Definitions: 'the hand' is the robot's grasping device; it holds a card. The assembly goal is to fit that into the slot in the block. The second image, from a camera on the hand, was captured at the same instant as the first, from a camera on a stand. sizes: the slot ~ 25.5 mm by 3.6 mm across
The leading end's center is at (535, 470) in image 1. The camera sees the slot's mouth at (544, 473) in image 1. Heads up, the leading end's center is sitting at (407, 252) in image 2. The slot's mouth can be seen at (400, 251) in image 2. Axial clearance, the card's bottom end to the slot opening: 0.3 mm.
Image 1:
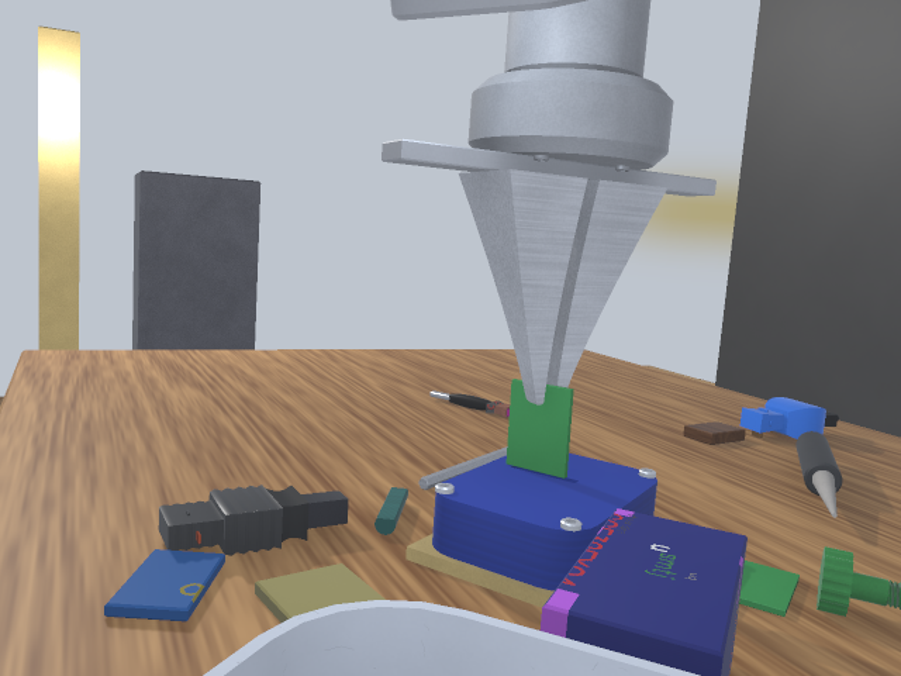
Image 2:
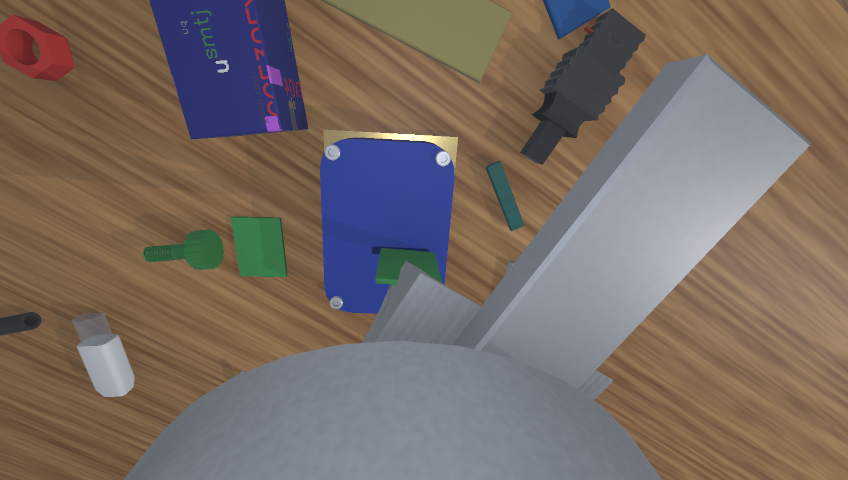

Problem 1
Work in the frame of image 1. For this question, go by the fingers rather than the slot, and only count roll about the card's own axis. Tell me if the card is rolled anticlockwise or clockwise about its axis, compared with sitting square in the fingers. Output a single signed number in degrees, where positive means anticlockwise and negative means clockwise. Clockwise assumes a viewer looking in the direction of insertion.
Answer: 26
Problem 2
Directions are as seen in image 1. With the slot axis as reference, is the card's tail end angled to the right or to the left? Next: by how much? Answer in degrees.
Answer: 1 degree left
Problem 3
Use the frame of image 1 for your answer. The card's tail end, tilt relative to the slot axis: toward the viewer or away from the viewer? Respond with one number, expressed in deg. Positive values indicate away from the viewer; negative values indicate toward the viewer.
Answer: 0
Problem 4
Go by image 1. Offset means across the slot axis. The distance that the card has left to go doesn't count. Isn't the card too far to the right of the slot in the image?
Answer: No
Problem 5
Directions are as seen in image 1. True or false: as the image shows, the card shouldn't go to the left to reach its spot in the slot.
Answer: True
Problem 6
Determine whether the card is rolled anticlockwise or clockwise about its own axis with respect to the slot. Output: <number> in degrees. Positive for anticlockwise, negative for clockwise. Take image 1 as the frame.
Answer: -3
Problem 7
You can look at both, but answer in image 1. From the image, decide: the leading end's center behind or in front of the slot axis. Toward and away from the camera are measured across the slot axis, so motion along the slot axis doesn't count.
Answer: behind
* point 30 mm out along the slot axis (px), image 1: (551, 392)
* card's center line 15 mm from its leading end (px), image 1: (538, 430)
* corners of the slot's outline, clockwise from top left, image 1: (510, 467), (515, 465), (579, 480), (574, 483)
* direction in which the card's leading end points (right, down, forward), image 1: [-0.05, 0.99, 0.13]
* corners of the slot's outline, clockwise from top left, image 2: (371, 246), (428, 248), (428, 256), (371, 253)
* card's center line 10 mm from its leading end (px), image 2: (407, 260)
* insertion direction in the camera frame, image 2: [-0.01, -0.34, 0.94]
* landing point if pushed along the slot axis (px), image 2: (407, 251)
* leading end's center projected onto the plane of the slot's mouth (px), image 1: (535, 471)
